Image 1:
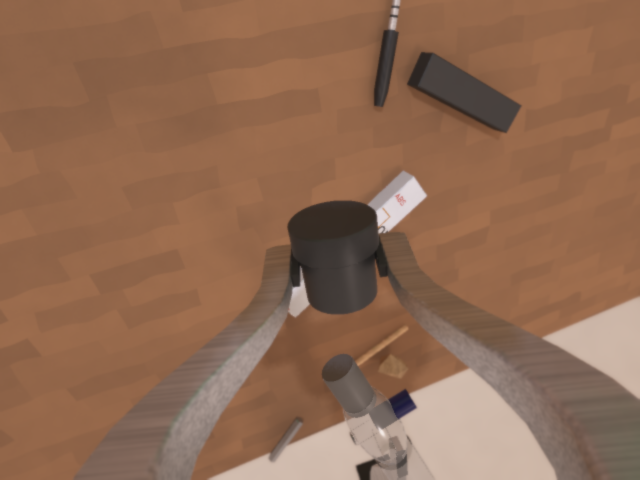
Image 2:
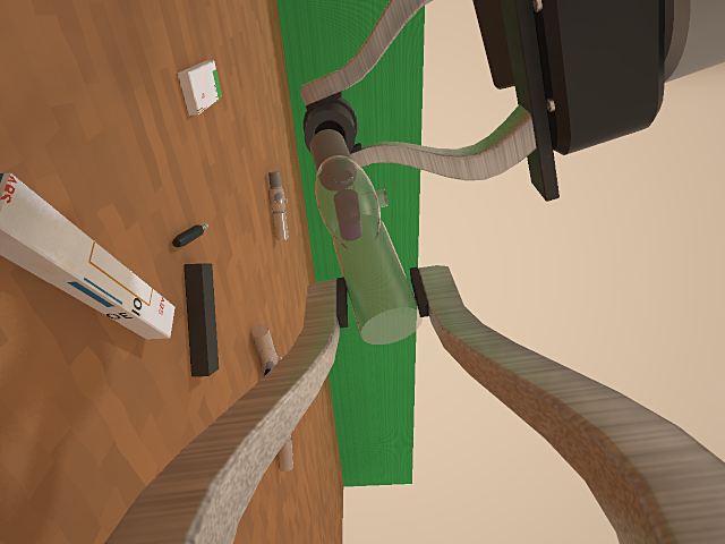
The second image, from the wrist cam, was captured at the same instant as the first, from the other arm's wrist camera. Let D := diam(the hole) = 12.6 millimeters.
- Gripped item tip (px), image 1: (337, 367)
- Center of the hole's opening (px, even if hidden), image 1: (341, 291)
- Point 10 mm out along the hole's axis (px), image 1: (345, 317)
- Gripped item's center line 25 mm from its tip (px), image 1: (369, 415)
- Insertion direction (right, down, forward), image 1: [-0.14, -0.86, -0.48]
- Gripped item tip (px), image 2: (327, 144)
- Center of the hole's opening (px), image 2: (329, 137)
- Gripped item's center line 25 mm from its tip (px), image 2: (343, 190)
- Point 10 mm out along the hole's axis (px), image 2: (329, 144)
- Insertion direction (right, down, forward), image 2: [-0.05, -0.55, 0.83]
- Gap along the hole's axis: 29.0 mm
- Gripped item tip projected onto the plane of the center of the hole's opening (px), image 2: (328, 123)
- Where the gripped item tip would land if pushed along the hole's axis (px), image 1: (324, 297)
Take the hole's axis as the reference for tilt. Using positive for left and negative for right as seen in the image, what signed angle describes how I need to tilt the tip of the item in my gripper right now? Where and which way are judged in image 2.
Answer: -12°
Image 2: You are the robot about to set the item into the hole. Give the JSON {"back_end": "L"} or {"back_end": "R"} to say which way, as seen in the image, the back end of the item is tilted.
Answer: {"back_end": "R"}
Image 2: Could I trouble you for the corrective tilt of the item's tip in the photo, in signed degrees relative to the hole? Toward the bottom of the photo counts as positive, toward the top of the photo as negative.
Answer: +17°
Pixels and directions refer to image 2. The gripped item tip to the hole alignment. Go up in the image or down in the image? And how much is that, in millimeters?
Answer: 5.4 mm down
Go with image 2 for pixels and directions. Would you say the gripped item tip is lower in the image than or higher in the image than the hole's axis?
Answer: Higher
